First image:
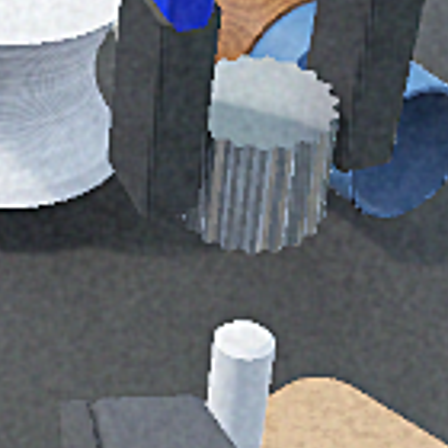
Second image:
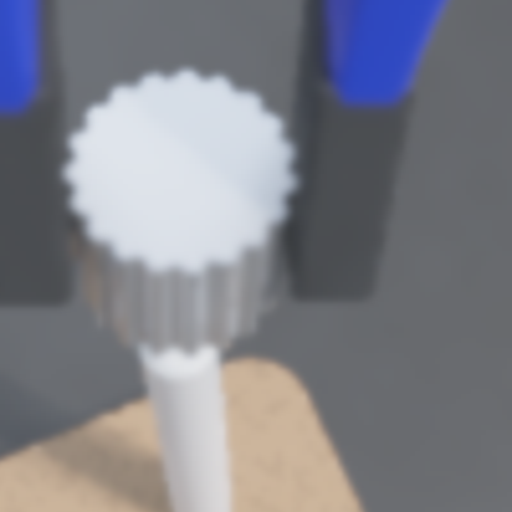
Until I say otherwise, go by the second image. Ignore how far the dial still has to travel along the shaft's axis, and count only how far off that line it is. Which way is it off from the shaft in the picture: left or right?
Right
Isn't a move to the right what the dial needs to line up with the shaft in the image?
No
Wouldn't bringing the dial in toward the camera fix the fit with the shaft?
No
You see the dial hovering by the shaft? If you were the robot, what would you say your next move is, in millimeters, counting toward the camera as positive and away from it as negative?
-0.8 mm
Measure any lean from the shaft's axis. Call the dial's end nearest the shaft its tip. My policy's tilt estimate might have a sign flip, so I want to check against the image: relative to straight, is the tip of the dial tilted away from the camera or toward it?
The tip is tilted toward the camera.
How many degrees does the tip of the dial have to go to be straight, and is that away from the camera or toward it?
6°, away from the camera
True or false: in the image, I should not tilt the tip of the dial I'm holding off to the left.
True
